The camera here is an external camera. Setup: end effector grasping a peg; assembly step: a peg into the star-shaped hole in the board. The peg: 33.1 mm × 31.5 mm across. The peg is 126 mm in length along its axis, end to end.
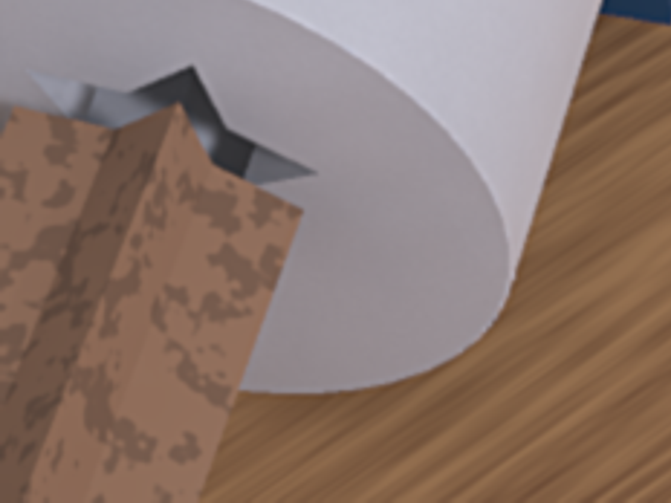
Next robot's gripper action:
It's lined up and straight, so push it straight in.
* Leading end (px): (151, 182)
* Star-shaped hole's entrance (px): (164, 146)
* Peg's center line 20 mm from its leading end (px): (92, 333)
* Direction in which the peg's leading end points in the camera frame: [0.21, -0.76, 0.62]
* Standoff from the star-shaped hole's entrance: 4.8 mm
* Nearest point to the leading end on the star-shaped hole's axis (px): (151, 181)
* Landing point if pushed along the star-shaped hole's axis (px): (165, 146)
